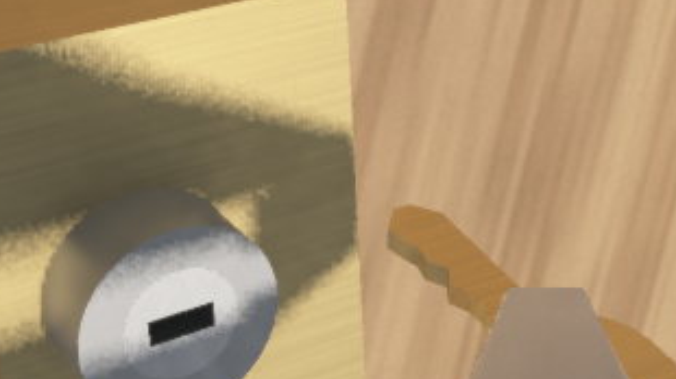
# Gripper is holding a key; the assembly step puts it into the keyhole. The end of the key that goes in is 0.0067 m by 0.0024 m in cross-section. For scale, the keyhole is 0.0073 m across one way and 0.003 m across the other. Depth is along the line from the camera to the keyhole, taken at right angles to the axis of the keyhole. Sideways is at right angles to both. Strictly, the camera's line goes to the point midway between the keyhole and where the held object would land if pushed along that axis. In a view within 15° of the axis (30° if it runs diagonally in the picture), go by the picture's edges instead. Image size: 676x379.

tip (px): x=400, y=216
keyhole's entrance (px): x=181, y=323
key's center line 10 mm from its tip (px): x=448, y=263
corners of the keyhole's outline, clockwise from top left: x=147, y=322, x=212, y=301, x=215, y=325, x=149, y=347
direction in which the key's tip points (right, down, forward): [-0.58, -0.39, 0.72]
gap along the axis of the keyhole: 6.3 mm
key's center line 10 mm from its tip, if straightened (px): x=448, y=252
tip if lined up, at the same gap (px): x=206, y=350
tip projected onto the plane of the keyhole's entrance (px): x=372, y=194

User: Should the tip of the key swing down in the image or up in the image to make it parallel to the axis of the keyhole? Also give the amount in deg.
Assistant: 5° down

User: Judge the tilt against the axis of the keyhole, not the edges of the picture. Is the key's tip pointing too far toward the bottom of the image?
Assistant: No

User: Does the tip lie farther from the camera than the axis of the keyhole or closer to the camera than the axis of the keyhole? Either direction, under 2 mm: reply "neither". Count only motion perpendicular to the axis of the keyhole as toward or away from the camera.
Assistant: farther

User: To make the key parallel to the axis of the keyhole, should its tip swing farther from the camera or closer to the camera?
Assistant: farther

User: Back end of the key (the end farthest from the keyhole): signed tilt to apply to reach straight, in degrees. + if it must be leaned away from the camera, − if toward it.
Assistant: -6°
